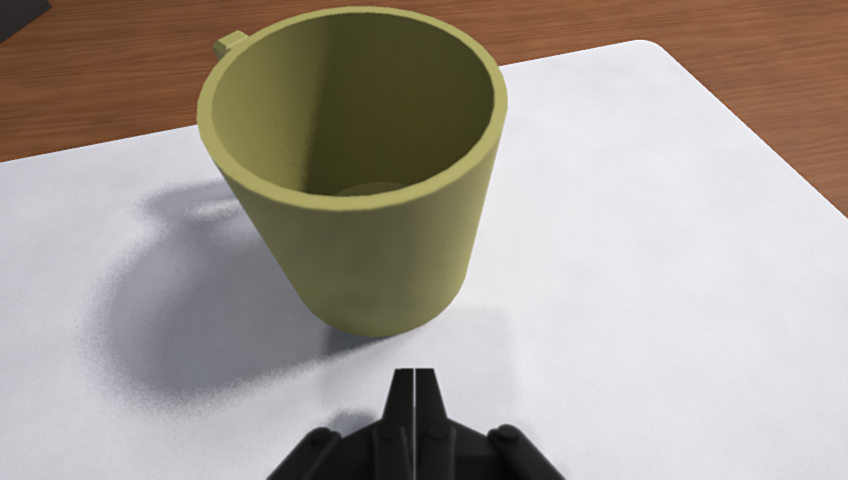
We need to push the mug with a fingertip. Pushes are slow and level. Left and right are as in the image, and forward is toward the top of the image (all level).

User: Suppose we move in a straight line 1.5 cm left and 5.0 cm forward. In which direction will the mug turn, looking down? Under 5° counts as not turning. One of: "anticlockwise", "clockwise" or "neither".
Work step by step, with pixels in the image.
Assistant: The push goes from [414, 386] to [377, 247].
In the image, it goes mostly up.
The center of mass is at [362, 192]. Projected to the push's height, it's at [365, 211].
The push's line passes through the center of mass.
Pushing up, through the center of mass, slides it with almost no turn.
Answer: neither

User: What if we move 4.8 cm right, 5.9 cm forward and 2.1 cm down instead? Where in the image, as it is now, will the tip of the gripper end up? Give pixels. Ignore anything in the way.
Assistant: [526, 255]

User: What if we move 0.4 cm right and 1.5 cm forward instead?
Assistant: [427, 339]

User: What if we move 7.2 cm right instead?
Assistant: [643, 387]

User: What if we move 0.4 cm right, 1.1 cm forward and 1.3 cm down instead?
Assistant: [425, 363]
